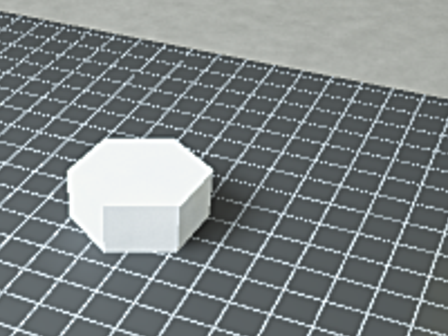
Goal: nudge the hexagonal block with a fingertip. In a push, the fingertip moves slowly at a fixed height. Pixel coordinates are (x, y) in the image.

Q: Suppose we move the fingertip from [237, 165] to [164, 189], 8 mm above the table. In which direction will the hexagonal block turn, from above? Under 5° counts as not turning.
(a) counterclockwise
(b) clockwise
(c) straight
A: c
